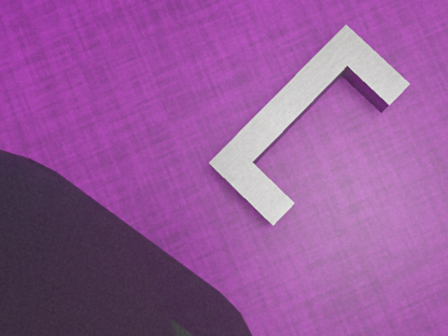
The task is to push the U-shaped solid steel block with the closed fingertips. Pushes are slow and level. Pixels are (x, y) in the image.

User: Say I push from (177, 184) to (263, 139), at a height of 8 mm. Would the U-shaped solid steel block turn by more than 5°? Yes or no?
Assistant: No
